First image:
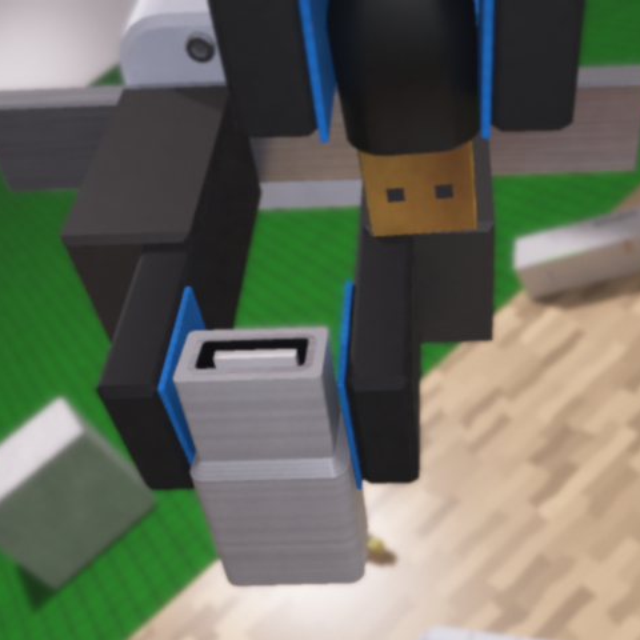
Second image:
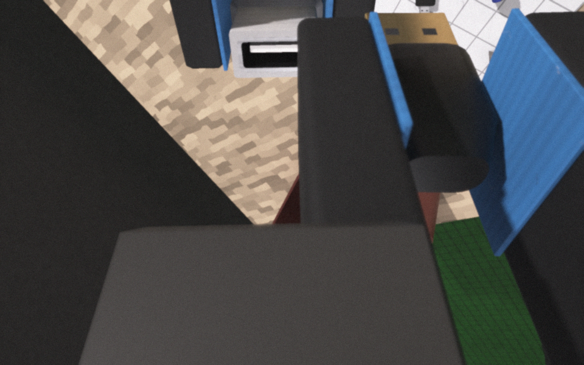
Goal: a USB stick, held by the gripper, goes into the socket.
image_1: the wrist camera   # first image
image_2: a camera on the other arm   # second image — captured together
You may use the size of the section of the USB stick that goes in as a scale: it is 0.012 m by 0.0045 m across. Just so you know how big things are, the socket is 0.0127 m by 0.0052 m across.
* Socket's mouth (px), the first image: (252, 353)
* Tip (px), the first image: (424, 221)
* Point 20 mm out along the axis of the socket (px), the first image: (216, 199)
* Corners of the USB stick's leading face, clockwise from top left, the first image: (373, 213), (476, 205), (477, 230), (372, 238)
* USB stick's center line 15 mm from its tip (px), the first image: (411, 104)
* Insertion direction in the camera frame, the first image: [0.04, 0.74, 0.67]
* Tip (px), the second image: (402, 25)
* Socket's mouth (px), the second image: (275, 54)
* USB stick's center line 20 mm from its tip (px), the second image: (424, 109)
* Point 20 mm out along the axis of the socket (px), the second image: (271, 110)
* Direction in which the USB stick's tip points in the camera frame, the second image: [0.04, -0.77, 0.64]
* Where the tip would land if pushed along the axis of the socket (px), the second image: (388, 2)
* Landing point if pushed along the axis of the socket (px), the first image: (429, 301)
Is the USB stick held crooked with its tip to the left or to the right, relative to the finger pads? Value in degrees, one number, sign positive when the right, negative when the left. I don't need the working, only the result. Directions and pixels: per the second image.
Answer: 3
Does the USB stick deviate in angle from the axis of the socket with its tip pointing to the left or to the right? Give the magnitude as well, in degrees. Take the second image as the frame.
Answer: 4° right
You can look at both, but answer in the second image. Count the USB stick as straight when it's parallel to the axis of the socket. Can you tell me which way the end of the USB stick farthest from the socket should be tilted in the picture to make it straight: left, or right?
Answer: Right
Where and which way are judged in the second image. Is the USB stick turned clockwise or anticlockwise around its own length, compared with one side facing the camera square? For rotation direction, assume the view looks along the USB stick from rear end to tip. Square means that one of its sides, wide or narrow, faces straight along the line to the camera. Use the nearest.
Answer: Clockwise
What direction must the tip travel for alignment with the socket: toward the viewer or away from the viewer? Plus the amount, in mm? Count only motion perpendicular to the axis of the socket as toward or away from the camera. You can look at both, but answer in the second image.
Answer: 4.3 mm away
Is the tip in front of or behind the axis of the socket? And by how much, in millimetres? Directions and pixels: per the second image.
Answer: 4.3 mm in front
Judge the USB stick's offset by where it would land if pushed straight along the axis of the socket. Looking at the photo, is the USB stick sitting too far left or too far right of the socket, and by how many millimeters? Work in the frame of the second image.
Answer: Too far right, 22.1 mm
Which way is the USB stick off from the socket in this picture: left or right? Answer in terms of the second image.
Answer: right
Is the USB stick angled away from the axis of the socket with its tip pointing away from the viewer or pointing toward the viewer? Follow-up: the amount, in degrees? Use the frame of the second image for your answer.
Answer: 7° toward
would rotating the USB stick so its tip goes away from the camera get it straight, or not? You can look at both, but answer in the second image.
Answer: yes
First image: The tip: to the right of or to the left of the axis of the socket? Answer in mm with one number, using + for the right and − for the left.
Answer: 21.7
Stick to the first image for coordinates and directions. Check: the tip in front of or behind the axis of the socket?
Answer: Behind
